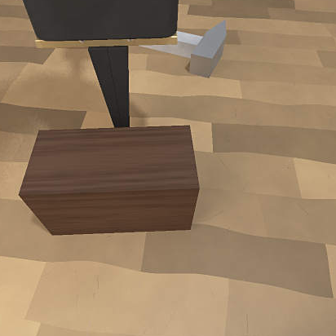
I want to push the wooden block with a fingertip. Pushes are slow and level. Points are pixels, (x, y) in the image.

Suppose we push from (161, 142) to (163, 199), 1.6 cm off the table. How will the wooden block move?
It slides, and turns clockwise by about 35° (seen from above).
